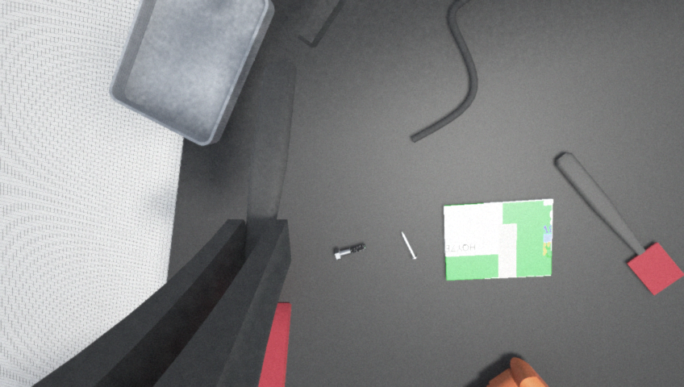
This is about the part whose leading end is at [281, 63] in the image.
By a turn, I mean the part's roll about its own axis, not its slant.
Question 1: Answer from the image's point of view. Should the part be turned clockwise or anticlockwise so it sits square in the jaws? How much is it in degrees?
8° clockwise
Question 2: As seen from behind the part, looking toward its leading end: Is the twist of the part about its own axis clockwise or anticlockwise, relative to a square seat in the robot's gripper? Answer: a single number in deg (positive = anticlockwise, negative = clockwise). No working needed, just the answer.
8
